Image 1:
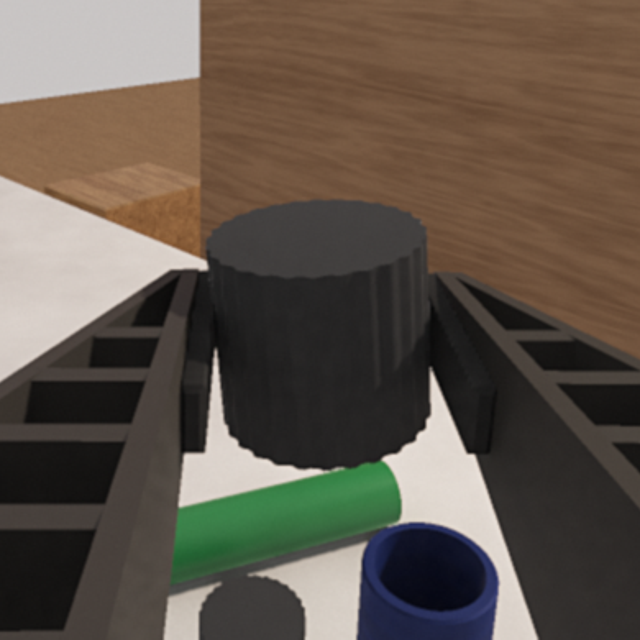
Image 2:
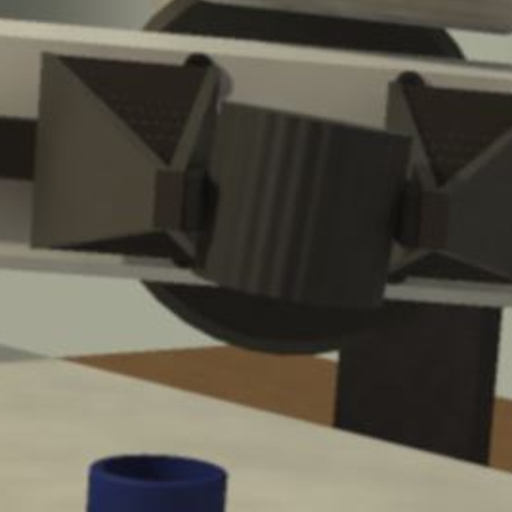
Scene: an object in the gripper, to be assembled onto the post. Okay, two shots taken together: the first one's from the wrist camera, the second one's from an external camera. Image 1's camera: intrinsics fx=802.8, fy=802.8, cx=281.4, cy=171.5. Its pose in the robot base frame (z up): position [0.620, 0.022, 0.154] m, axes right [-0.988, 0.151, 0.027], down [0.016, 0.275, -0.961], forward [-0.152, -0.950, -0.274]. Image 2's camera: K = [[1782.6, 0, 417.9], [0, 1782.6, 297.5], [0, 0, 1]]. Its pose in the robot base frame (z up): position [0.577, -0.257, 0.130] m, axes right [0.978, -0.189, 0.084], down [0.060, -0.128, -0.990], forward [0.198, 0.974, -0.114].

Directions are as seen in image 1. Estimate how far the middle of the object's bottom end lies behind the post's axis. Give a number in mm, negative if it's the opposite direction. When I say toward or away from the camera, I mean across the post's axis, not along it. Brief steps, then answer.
Image 1: lower end at [326, 405], post at [429, 567]
Image 2: lower end at [287, 288], post at [159, 468]
Let g be the gap along the axis, d the offset away from image 1's camera, and s the offset to the right in image 1
s ≈ -12.8 mm
In image 1 it looks 13.7 mm out along the axis: 0.75 g + 0.66 d + 0.05 s = 13.7
In image 2 it looks 21.5 mm out along the axis: 0.98 g - 0.21 d + 0.05 s = 21.5
Solving: g = 21.9 mm, d = -3.2 mm
=> -3.2
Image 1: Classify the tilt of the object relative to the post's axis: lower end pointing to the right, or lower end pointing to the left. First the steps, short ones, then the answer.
Lower end at [326, 405]
10 mm back along its center line: [321, 321]
If it were straight, that would be at [330, 321]
The difference has a component of 9.3 px to the left
At about 9.52 px/mm, that's 9.3 / 9.52 = 1.0 mm
Its top leans asin(1.0 / 10) = 6° that way, so its lower end points to the right
=> right
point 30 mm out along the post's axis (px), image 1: [451, 336]
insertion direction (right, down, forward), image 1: [-0.03, 0.96, 0.27]
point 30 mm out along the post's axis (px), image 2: [176, 211]
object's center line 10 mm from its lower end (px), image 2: [302, 203]
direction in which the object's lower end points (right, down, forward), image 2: [-0.18, 0.98, 0.11]
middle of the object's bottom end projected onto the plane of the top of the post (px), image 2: [272, 474]
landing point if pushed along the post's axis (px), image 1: [318, 573]
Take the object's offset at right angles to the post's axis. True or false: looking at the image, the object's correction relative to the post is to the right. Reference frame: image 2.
False
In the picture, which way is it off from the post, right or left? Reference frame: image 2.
right
